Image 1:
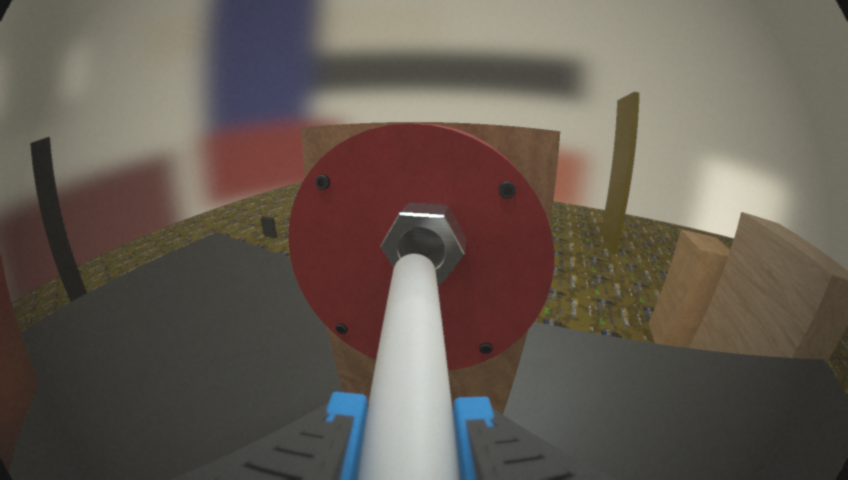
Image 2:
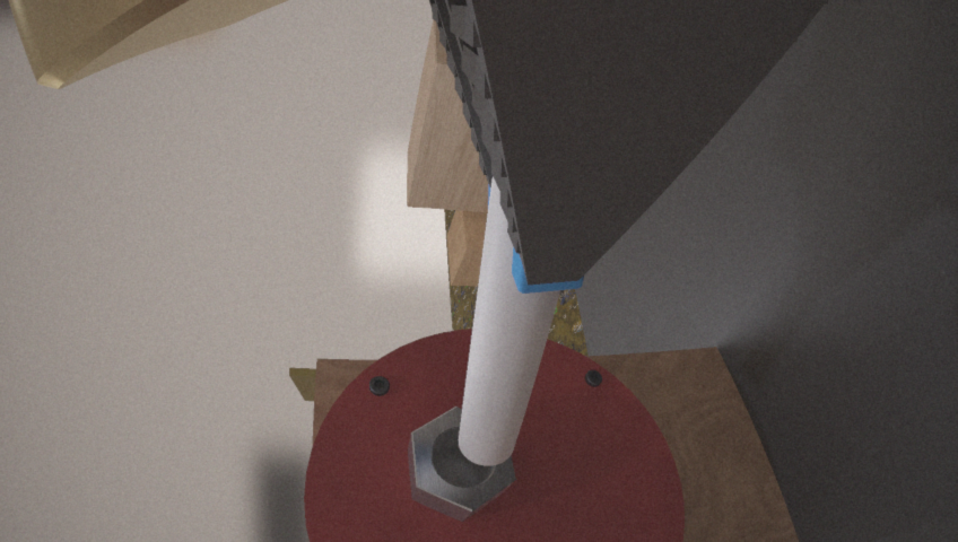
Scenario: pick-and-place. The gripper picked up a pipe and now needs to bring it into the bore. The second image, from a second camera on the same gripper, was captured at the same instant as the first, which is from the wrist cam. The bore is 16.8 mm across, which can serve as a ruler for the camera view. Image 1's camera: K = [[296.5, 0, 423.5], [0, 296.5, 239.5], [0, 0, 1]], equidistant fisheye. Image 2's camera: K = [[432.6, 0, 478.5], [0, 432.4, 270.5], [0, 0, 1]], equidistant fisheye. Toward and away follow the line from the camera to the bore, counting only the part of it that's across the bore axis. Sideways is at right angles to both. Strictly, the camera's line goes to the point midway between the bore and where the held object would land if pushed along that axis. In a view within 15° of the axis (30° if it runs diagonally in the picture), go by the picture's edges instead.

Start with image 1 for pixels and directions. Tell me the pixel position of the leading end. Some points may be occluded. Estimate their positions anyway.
(414, 273)
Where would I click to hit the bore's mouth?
(421, 250)
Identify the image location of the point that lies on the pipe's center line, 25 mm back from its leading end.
(412, 315)
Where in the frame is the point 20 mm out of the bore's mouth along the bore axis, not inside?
(408, 278)
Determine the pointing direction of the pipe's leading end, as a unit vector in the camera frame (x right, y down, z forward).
[-0.01, -0.31, 0.95]
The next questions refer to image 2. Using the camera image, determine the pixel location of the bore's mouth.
(464, 456)
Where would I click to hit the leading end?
(486, 441)
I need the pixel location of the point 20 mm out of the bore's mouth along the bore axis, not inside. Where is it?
(480, 426)
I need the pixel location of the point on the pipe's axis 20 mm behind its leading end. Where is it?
(497, 391)
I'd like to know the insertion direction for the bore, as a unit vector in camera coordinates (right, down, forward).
[-0.21, 0.69, 0.69]
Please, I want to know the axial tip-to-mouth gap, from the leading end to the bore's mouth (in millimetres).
10
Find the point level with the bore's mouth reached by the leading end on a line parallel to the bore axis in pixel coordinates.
(477, 456)
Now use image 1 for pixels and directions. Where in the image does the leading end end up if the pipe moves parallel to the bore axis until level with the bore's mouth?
(420, 259)
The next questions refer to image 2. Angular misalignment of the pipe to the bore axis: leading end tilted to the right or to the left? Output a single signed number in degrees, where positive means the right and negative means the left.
10
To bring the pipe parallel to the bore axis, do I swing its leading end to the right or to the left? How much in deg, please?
10 deg left
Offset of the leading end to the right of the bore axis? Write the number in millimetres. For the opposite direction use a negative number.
3
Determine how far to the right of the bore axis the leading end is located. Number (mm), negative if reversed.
3
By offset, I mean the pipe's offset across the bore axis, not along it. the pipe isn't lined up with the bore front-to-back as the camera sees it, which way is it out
back, away from the camera
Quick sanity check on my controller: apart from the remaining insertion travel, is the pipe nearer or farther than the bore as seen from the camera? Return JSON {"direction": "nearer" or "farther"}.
{"direction": "farther"}
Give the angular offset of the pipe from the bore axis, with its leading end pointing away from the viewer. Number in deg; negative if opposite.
-6
